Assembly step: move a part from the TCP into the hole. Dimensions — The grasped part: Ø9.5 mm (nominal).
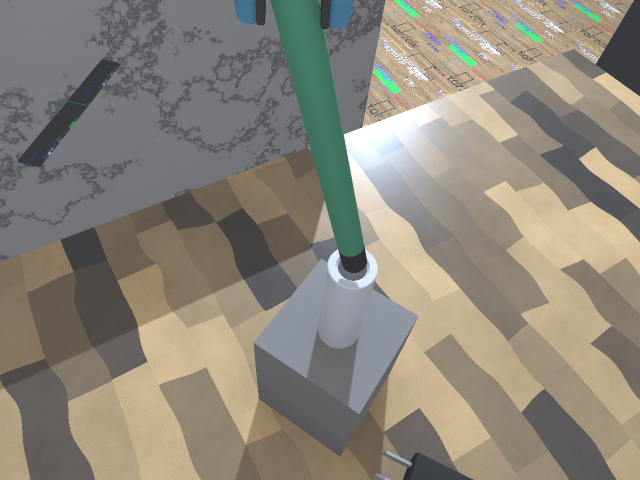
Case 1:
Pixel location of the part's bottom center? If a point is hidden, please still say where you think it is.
[354, 263]

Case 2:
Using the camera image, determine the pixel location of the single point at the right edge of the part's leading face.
[364, 264]

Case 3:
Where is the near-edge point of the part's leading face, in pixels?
[352, 271]

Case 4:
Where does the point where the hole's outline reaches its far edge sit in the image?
[355, 255]

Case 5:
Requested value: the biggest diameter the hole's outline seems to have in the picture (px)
29 px

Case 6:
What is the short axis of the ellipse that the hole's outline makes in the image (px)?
24 px

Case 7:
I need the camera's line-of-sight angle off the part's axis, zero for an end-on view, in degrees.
31 degrees

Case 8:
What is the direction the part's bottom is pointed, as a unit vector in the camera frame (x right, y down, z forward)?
[0.17, 0.53, 0.83]

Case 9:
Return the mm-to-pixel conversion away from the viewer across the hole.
2.2

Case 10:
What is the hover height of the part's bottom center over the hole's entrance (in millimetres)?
3.9 mm

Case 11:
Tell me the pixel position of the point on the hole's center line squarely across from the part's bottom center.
[354, 261]

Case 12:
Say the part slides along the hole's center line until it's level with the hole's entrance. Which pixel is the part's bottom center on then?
[353, 268]

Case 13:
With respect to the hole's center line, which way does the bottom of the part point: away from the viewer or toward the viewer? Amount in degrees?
Away, 6 degrees

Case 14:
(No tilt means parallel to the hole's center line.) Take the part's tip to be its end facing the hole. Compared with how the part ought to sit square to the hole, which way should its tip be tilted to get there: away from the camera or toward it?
Toward it

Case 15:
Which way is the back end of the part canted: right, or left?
It's canted left.

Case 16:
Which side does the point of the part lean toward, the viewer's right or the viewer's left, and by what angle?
The viewer's right, 13°
